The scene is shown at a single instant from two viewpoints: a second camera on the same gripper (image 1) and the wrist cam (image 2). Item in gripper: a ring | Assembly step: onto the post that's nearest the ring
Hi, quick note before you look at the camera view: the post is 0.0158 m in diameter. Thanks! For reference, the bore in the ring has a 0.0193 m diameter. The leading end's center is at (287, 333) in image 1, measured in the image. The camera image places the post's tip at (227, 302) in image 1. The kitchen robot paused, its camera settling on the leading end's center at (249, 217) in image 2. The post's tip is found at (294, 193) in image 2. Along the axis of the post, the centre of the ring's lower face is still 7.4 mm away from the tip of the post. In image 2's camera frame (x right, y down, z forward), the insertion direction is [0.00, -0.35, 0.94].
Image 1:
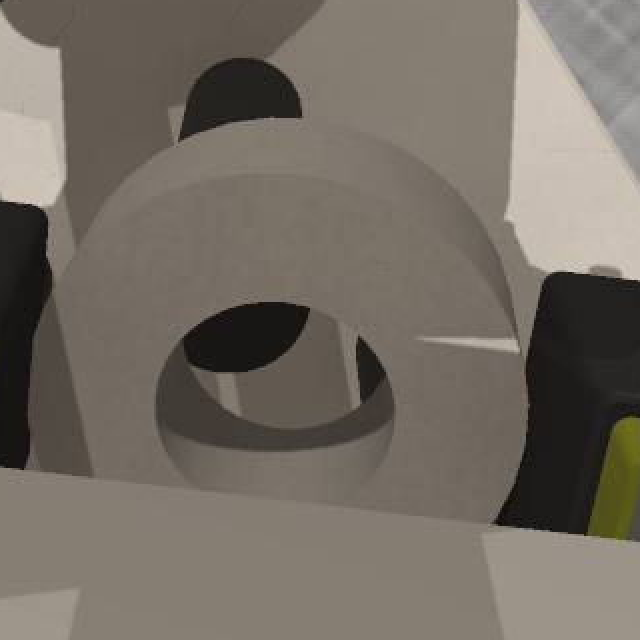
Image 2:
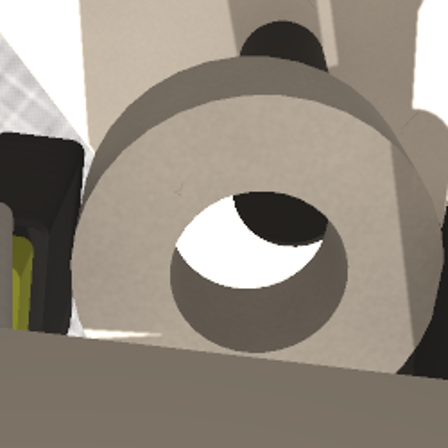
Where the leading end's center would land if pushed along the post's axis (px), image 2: (249, 194)
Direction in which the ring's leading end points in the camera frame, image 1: [0.07, -0.35, 0.93]
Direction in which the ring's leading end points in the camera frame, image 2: [-0.07, -0.36, 0.93]
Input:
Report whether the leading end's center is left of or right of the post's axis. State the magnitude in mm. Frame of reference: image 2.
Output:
Left, 5.7 mm
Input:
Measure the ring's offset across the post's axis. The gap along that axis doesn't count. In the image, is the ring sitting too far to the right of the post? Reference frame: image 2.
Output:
No
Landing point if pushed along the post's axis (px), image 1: (287, 301)
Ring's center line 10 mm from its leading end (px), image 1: (279, 381)
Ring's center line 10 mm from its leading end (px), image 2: (255, 251)
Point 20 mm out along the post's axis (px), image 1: (219, 396)
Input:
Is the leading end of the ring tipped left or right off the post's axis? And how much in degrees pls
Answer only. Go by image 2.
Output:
Left, 4°
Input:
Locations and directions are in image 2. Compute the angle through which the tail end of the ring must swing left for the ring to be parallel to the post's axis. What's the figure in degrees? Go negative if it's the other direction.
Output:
+4
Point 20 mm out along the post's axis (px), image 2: (300, 259)
